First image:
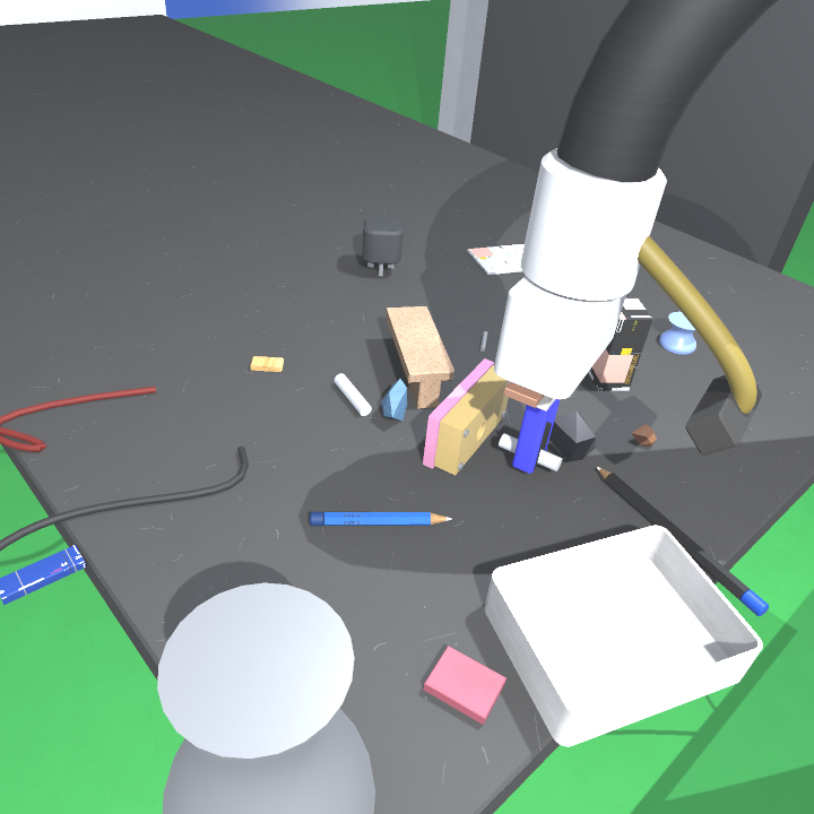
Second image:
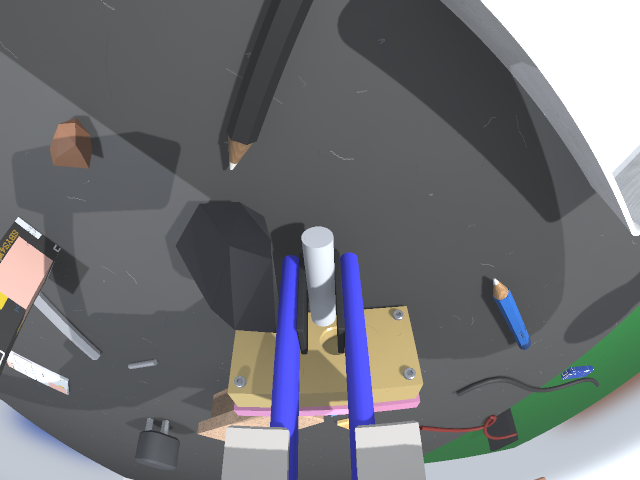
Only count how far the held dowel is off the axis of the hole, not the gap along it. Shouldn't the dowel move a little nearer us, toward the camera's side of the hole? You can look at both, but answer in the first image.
Yes
